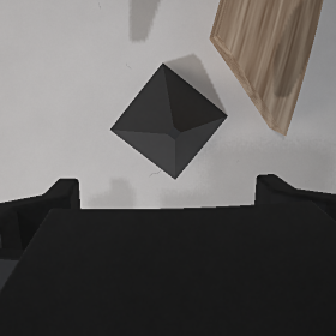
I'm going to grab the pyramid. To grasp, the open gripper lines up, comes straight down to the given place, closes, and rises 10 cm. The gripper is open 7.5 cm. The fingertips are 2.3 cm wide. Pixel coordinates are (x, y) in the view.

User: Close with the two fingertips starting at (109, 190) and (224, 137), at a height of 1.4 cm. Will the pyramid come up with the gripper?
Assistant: No
